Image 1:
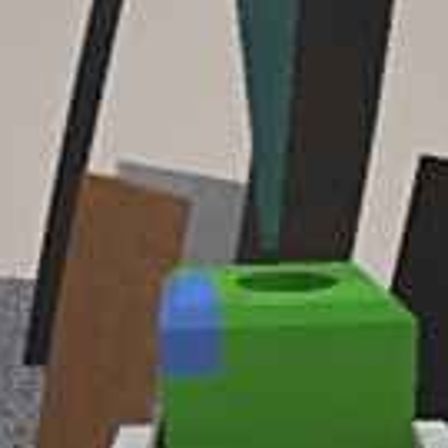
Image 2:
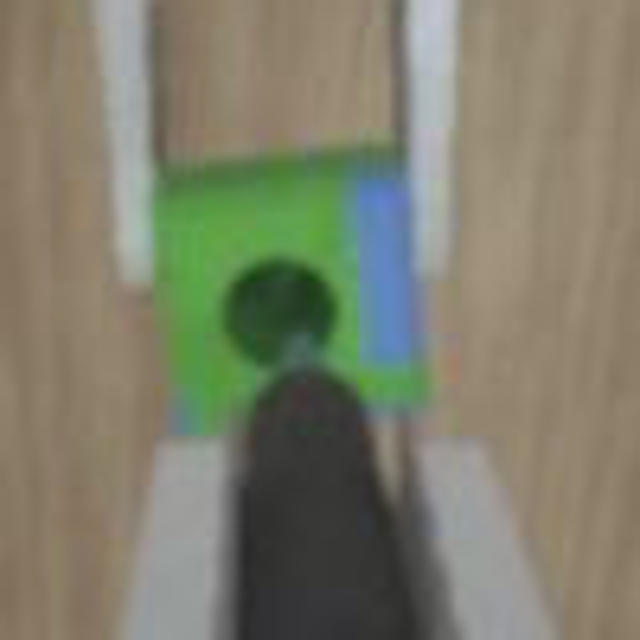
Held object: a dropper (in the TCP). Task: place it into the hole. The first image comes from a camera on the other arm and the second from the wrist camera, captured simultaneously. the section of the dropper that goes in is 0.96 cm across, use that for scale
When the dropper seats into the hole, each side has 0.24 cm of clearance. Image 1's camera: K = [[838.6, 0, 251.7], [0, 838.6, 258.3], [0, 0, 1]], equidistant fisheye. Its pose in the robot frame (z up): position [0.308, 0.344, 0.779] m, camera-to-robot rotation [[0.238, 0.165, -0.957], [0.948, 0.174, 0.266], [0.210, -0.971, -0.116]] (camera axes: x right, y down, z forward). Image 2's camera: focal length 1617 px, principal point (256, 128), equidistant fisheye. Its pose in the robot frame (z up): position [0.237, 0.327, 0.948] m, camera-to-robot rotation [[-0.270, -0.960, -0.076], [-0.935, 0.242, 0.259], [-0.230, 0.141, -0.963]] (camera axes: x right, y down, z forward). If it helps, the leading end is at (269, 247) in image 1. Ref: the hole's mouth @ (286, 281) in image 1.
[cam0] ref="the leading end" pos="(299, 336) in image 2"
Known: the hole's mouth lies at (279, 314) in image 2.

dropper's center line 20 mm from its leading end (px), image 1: (267, 102)
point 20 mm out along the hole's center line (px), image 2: (281, 350)
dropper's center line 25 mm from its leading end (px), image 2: (304, 386)
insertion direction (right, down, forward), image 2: [0.01, -0.08, 1.00]
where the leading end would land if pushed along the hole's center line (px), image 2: (298, 328)
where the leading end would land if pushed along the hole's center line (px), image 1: (270, 279)
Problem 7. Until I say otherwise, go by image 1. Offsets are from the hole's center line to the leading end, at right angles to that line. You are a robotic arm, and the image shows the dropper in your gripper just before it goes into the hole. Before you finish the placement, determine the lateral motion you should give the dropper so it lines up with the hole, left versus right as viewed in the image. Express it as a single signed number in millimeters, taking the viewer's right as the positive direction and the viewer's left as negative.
+2 mm
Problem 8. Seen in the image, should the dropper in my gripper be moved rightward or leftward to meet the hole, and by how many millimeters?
Rightward, 2 mm
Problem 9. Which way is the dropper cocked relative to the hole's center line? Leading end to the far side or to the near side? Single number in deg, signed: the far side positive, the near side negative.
0
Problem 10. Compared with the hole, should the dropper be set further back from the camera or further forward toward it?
Further forward
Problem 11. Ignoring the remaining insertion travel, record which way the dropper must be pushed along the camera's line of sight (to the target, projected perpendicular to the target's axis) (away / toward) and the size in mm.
Toward, 2 mm
